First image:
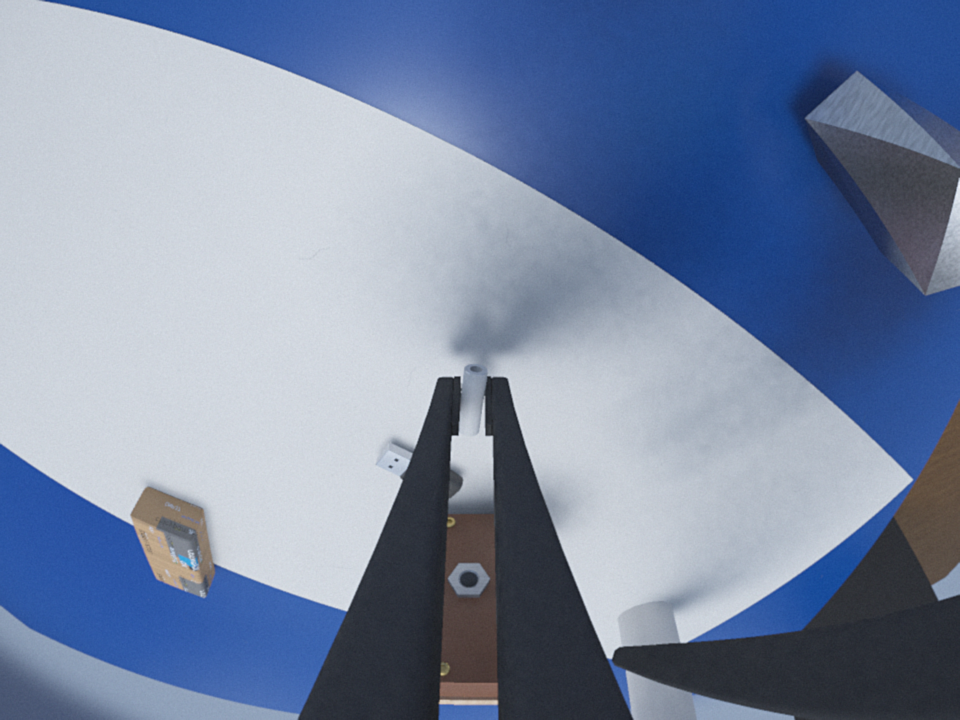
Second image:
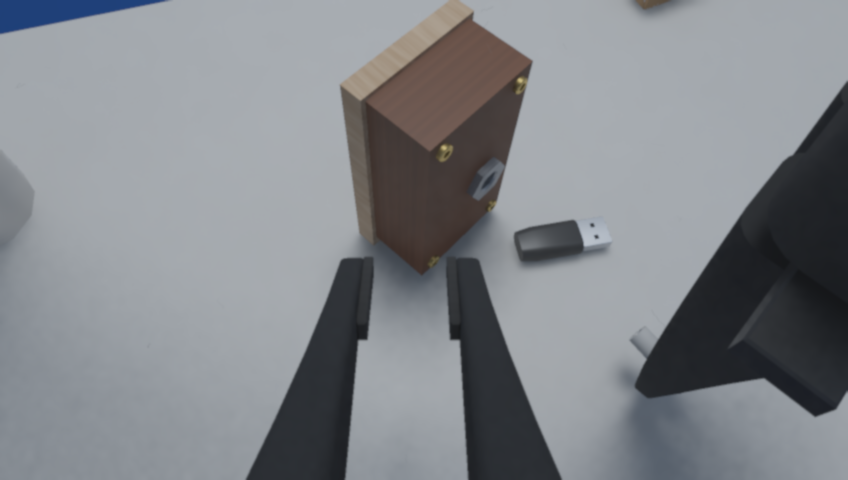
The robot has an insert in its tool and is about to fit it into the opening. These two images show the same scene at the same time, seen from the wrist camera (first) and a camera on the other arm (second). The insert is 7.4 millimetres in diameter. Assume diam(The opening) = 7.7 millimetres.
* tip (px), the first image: (468, 429)
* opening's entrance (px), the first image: (468, 578)
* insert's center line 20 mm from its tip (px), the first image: (474, 378)
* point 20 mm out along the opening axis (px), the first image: (467, 555)
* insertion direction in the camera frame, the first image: [0.00, 0.82, 0.57]
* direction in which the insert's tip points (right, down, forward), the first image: [-0.11, 0.88, 0.46]
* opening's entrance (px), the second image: (489, 181)
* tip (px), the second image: (637, 332)
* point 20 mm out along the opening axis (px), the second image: (534, 216)
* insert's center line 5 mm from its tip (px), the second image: (647, 344)
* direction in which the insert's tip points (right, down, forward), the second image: [-0.64, -0.74, 0.22]
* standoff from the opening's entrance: 69.2 mm
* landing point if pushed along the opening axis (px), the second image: (481, 210)
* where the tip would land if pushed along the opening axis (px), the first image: (471, 541)

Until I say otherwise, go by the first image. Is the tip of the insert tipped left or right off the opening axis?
left

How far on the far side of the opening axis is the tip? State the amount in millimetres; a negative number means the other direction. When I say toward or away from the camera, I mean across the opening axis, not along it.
19.0

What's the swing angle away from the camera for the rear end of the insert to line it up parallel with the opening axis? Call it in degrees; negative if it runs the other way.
-7.3

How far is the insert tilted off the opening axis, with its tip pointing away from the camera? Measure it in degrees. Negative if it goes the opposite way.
-7.3

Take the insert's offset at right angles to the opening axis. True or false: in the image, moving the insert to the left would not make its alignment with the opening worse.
True

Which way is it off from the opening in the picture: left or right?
Right

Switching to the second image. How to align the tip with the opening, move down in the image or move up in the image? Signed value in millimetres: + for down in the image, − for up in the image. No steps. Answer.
-9.7

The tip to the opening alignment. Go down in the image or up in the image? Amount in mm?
up, 9.7 mm
